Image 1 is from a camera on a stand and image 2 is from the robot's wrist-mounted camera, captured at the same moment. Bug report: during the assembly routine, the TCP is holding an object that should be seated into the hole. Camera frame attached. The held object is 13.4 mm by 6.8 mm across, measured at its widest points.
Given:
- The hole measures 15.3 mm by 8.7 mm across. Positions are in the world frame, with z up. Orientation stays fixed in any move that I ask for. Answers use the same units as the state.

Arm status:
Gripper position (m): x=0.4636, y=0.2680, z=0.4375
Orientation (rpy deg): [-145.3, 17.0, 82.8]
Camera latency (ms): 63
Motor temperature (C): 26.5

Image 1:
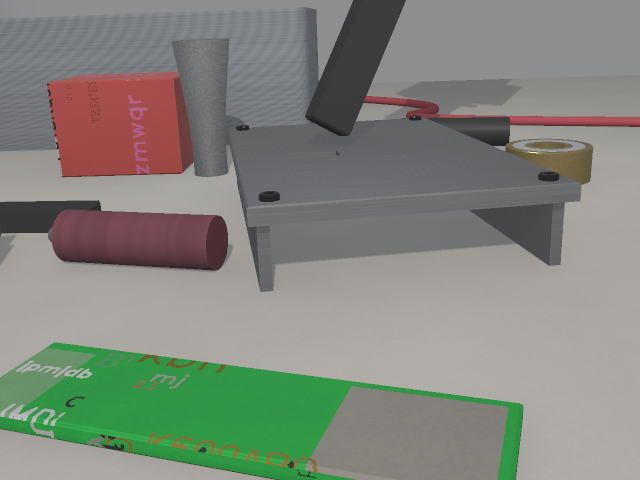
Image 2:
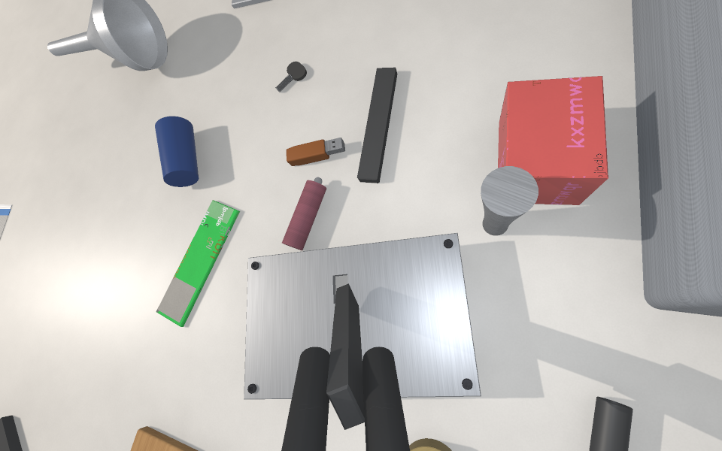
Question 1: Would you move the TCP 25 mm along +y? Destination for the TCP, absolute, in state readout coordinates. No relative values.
x=0.4636, y=0.2930, z=0.4375
